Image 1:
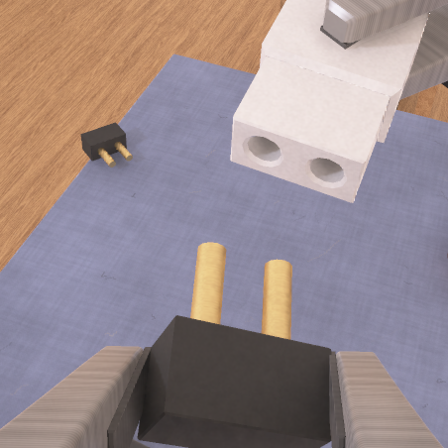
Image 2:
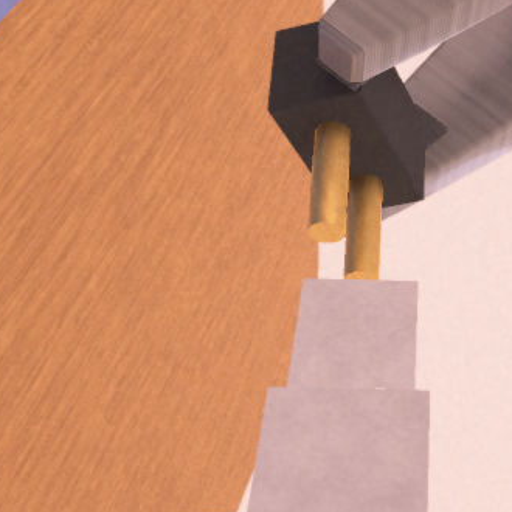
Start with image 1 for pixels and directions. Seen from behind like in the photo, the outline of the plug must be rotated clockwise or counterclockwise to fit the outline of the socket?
counterclockwise
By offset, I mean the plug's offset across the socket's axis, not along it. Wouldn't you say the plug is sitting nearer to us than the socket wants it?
No
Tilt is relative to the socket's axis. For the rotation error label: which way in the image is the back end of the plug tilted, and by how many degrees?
Right, 18°
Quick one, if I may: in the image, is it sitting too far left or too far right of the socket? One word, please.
left
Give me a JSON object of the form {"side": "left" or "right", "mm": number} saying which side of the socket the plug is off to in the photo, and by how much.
{"side": "left", "mm": 0.7}
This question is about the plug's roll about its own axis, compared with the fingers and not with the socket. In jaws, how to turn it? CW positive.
-25°
